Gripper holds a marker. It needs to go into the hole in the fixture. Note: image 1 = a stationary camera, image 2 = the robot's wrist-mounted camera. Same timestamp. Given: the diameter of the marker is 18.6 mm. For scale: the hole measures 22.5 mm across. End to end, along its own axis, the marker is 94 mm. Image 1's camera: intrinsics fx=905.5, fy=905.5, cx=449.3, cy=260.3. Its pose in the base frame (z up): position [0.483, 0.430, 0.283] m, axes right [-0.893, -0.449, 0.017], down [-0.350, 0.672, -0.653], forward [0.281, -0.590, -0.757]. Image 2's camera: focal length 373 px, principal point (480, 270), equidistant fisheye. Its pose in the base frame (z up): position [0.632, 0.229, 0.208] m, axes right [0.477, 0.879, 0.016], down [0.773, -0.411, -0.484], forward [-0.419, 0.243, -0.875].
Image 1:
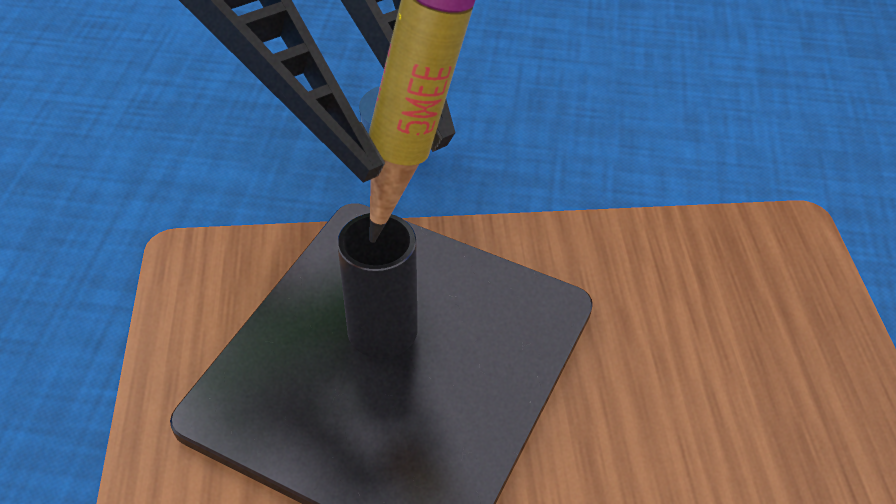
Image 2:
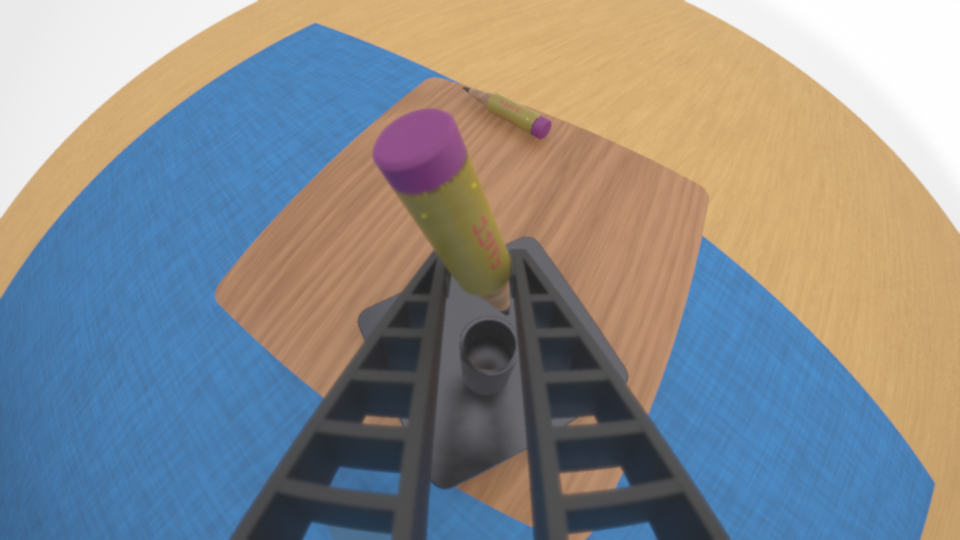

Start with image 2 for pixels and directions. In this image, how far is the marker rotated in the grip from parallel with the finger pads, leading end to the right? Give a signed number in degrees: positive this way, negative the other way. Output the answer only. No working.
15

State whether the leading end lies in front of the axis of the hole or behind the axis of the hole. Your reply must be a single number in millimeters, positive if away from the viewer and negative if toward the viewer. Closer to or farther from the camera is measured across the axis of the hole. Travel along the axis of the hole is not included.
10.2

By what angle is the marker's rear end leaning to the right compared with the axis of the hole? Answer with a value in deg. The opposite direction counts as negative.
-16

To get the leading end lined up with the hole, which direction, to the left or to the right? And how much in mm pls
4.8 mm left

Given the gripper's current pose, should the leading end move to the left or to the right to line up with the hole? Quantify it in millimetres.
4.8 mm left
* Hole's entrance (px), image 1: (376, 239)
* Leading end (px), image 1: (372, 240)
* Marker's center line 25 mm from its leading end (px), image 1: (389, 178)
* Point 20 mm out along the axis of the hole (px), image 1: (374, 197)
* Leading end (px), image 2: (507, 313)
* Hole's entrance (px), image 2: (489, 344)
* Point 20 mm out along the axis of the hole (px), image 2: (491, 328)
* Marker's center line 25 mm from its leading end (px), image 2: (492, 286)
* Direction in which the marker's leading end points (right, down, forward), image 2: [0.27, 0.48, 0.84]
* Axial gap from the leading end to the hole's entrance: 12.2 mm
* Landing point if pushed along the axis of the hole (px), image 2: (504, 324)
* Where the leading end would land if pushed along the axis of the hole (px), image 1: (374, 265)

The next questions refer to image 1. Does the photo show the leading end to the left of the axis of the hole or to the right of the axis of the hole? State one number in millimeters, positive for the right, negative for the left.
-1.4

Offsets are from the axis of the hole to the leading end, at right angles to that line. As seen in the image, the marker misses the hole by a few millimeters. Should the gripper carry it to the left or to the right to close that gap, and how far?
To the right, 1.4 mm
